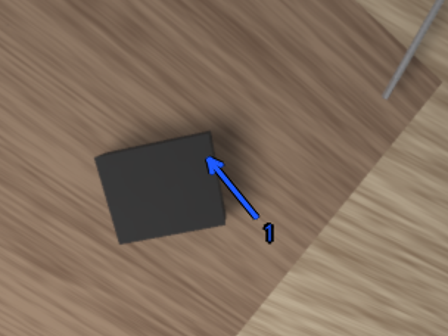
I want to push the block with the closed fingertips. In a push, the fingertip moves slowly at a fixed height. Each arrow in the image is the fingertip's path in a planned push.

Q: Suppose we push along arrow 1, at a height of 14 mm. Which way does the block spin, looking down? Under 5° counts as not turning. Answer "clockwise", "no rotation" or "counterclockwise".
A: counterclockwise
